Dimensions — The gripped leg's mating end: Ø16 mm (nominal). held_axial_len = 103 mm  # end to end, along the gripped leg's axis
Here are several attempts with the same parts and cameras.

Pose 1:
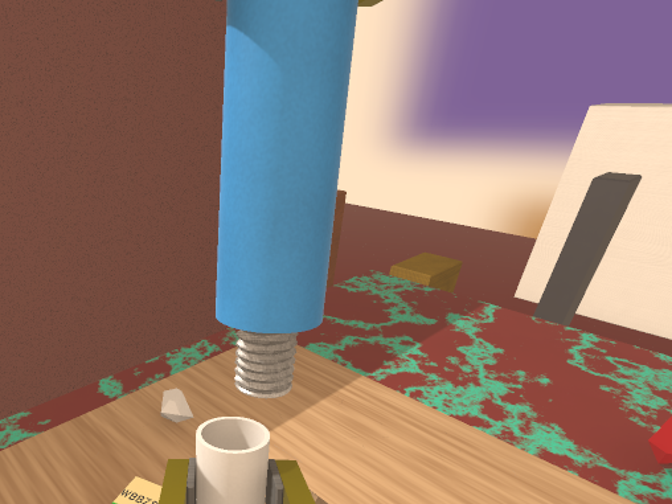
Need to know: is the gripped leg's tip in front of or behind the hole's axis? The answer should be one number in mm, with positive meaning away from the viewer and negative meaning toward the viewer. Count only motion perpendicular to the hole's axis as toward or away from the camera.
6.2
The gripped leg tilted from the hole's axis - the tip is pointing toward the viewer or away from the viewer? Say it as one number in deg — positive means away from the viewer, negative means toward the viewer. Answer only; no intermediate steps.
2
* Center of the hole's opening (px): (232, 433)

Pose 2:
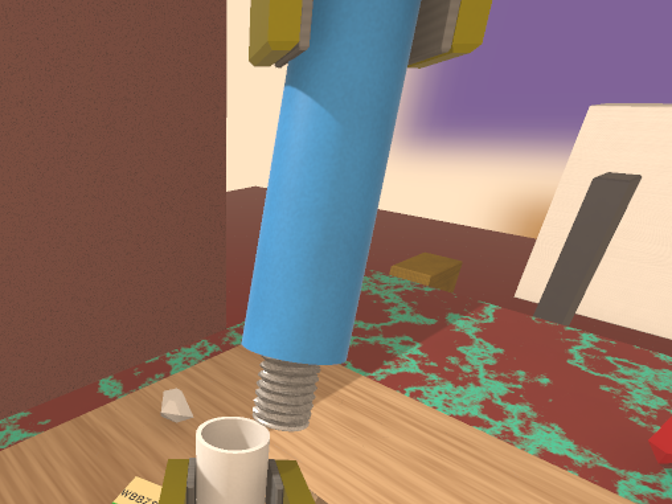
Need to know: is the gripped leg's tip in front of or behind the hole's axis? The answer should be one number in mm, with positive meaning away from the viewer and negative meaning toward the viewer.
2.7
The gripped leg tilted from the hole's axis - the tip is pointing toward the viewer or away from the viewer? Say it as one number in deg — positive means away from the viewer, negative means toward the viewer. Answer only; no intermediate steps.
-7
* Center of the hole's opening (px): (232, 433)

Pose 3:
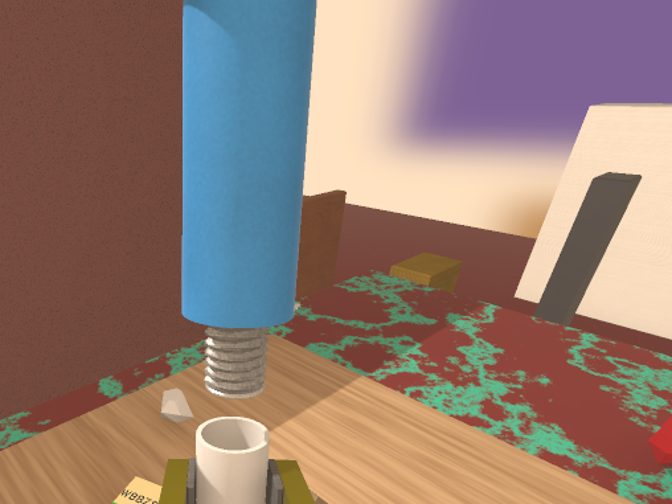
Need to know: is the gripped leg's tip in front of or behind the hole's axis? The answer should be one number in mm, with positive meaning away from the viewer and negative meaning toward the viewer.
0.0
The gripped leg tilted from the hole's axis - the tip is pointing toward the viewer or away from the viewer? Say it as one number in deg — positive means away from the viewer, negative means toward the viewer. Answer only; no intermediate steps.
0
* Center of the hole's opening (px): (232, 433)

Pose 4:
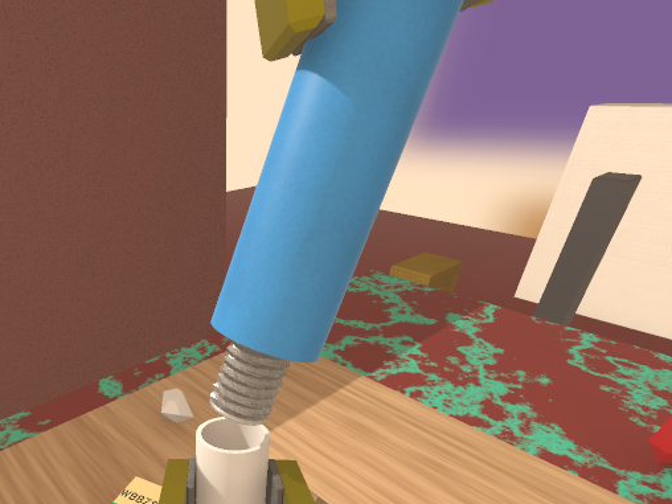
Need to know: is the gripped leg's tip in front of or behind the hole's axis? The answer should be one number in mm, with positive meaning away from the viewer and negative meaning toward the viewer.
-5.1
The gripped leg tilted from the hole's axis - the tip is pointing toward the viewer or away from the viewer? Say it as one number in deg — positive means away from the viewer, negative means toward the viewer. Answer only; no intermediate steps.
-3
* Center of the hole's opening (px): (232, 433)
